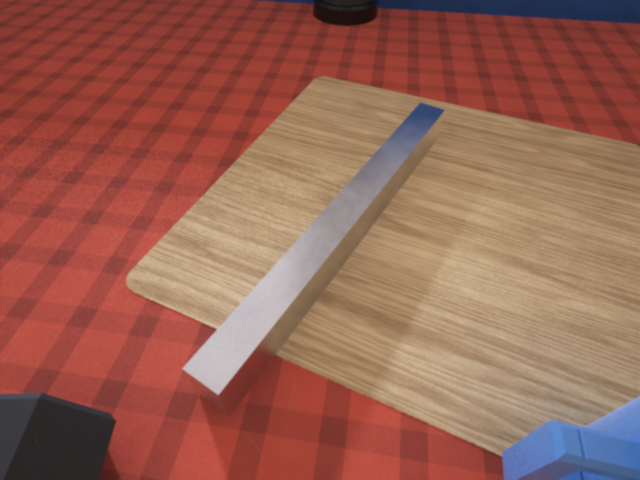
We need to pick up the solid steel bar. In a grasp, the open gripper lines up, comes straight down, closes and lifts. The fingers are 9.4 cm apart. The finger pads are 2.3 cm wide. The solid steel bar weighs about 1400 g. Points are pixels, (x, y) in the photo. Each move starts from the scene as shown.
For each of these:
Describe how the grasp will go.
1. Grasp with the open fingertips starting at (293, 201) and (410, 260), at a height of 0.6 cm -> It's held firmly, and lifts cleanly.
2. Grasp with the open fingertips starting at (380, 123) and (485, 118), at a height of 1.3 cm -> It slips out as the fingers close.
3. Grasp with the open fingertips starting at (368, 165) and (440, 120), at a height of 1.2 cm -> A finger hits the solid steel bar on the way in.
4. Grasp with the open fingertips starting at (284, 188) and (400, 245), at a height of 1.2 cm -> It's held firmly, and lifts cleanly.
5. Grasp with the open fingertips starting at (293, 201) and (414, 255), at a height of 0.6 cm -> It's held firmly, and lifts cleanly.
